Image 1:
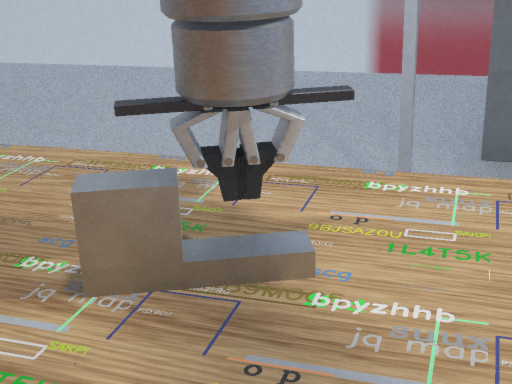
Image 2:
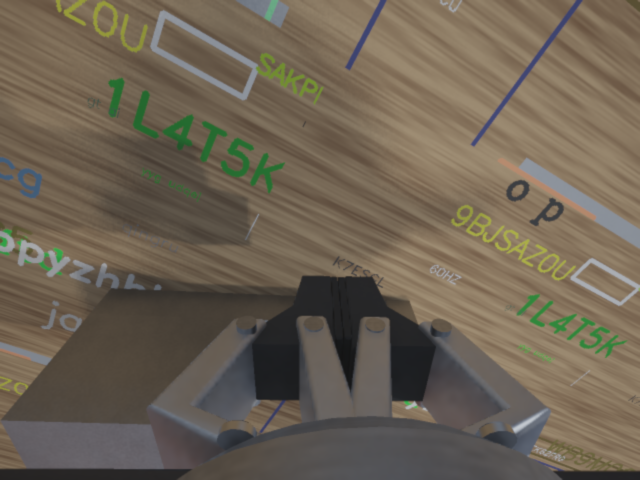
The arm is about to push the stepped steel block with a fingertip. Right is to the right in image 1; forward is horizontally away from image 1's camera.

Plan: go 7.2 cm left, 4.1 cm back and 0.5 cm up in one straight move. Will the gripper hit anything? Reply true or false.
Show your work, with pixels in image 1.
Path of the gripper's tip: (240, 194) to (97, 217)
Height above the table: 3.1 cm to 3.6 cm
After 2.4 cm, a finger hits the stepped steel block at (155, 169).
Answer: true
